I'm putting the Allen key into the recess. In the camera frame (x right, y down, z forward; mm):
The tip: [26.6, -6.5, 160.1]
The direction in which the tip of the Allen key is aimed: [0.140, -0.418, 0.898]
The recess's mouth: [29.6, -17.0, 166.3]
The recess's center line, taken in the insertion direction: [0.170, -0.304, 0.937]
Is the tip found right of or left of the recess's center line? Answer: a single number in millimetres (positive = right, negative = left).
-1.4
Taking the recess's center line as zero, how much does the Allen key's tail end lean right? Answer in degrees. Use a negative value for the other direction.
+2
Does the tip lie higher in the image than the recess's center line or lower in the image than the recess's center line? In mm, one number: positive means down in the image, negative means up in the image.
+8.0
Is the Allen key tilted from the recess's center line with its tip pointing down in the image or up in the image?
Up
